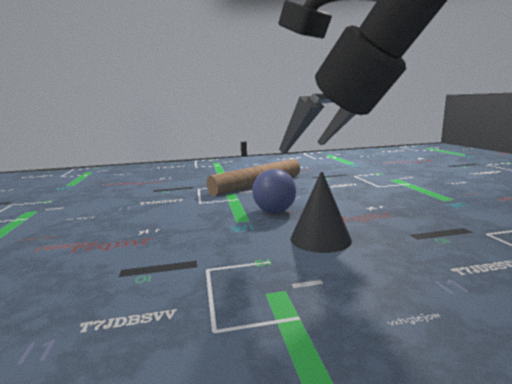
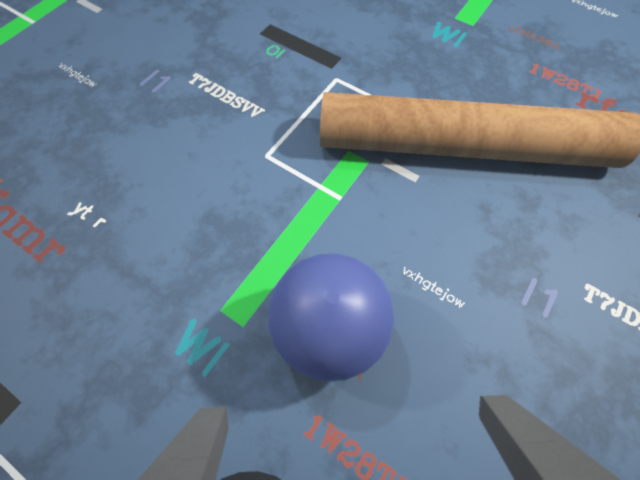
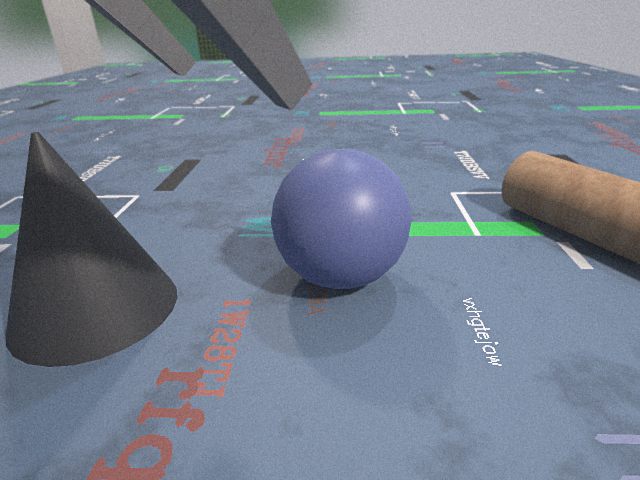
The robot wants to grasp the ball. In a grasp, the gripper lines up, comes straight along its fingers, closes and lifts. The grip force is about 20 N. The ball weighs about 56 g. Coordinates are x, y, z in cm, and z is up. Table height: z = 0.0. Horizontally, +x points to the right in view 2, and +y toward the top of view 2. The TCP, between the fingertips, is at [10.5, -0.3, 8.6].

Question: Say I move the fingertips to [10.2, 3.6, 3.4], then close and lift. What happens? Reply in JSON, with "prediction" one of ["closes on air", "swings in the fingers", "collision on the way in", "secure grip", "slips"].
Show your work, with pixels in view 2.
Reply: Open fingertips: [255, 321] and [413, 315]
Their height above the table: 3.4 cm
Way in: clear.
The fingers overlap it by 2.2 cm from their tips.
Width at the pads: 5.4 cm
Once gripped, the pads press on it about 15° from head-on.
Weight: about 56 g
Center of mass: [330, 315]
The pads can hold that.
Answer: {"prediction": "secure grip"}

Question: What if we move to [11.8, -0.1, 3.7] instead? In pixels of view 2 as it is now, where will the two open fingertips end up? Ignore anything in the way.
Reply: [287, 415] and [465, 407]
